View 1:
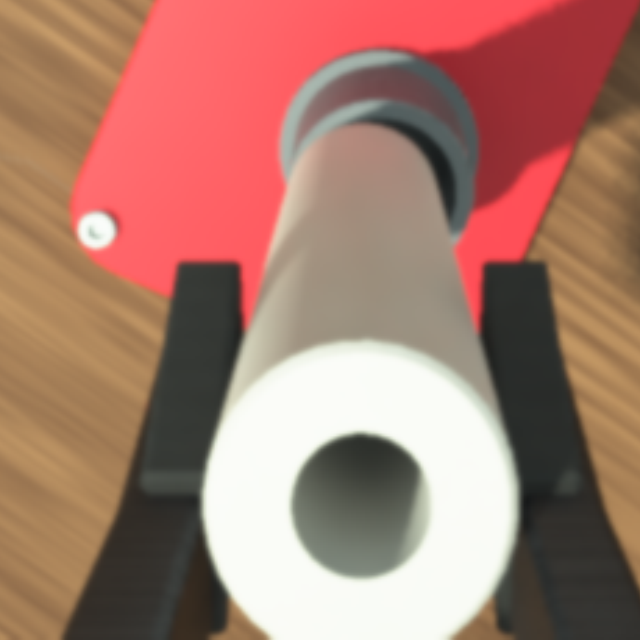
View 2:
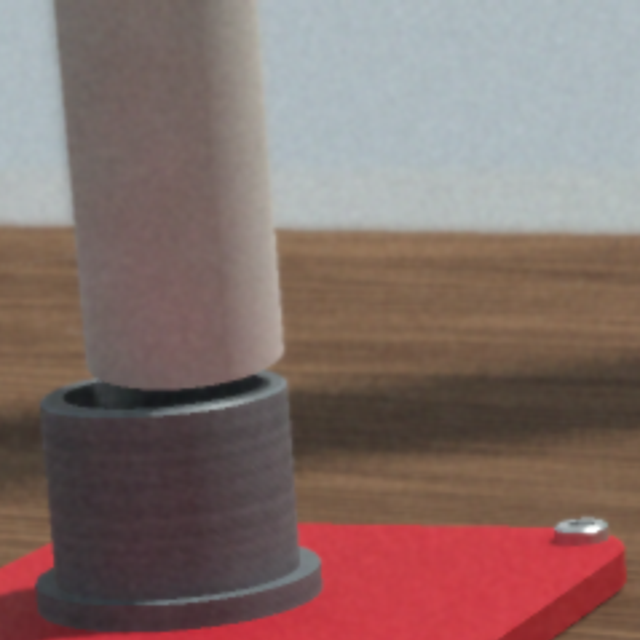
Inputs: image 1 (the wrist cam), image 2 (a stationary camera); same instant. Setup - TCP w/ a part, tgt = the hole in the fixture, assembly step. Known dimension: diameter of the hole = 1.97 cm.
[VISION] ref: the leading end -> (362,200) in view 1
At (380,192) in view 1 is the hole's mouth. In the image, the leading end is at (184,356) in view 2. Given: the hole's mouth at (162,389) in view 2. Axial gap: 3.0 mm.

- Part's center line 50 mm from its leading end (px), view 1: (361,301)
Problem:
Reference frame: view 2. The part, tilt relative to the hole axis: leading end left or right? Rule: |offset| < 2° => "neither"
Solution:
neither
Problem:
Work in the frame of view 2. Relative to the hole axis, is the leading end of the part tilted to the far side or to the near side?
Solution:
Far side
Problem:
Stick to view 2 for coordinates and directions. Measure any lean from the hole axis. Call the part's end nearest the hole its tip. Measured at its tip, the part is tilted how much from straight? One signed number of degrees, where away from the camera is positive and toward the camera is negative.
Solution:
+9°
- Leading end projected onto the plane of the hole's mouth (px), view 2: (187,387)
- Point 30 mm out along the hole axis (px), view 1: (384,284)
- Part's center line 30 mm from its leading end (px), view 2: (159,54)
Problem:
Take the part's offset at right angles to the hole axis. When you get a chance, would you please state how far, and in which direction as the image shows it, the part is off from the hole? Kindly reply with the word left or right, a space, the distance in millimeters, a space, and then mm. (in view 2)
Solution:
right 2 mm
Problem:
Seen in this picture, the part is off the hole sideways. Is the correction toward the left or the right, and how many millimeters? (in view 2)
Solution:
Toward the left, 2 mm
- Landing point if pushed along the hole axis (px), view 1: (362,192)
